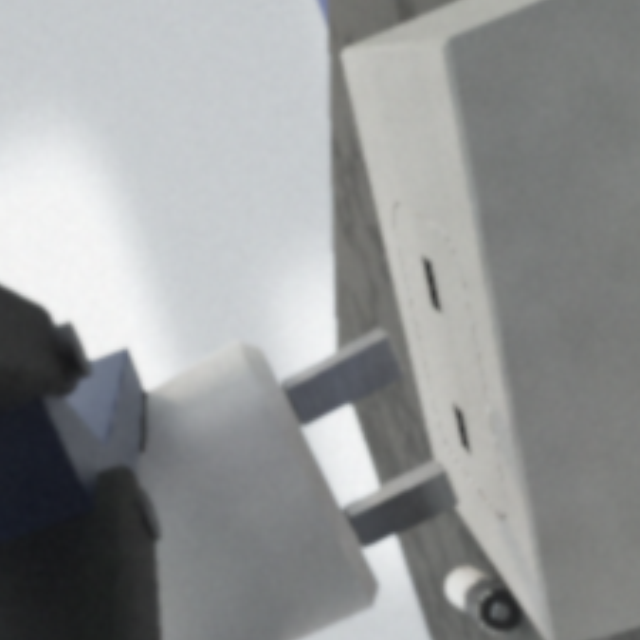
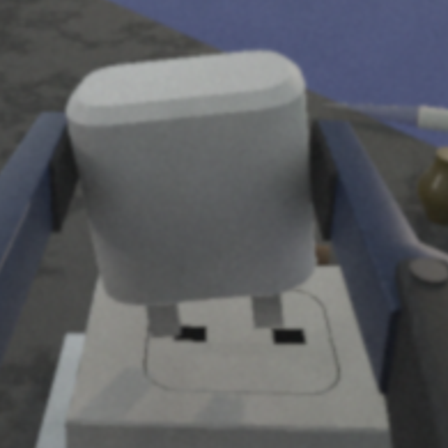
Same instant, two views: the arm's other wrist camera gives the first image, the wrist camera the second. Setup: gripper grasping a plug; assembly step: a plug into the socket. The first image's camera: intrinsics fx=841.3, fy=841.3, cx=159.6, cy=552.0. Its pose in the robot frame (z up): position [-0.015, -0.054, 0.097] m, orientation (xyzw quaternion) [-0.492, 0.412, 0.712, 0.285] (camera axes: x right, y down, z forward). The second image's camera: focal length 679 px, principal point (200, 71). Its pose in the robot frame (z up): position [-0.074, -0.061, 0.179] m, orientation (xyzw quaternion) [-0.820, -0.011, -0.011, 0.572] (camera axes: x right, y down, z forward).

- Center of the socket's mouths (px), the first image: (447, 360)
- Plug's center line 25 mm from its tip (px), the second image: (204, 230)
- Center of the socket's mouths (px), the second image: (239, 334)
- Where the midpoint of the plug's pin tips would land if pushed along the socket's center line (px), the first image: (464, 404)
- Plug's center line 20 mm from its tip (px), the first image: (293, 483)
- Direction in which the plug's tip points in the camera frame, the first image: [0.87, -0.44, -0.21]
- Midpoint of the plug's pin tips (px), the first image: (423, 418)
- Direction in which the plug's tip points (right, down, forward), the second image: [0.12, 0.92, 0.38]
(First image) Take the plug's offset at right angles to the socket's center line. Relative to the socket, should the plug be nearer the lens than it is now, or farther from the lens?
Farther
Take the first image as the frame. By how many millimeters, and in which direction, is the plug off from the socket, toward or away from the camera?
2 mm toward the camera
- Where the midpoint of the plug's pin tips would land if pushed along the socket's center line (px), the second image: (216, 348)
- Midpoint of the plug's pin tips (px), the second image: (217, 327)
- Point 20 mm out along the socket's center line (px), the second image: (244, 259)
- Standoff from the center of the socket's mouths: 6 mm
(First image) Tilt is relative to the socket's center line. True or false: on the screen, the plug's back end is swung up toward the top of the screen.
False
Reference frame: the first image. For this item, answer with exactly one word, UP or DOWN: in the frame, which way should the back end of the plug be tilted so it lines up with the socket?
UP
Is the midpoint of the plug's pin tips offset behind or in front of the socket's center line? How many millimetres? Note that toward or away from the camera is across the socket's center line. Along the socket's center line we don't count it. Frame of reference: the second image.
5 mm in front
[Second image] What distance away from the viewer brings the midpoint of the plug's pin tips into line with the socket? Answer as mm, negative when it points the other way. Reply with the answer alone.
5
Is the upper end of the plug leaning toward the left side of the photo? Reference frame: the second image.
Yes
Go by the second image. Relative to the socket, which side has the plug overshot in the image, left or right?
Left
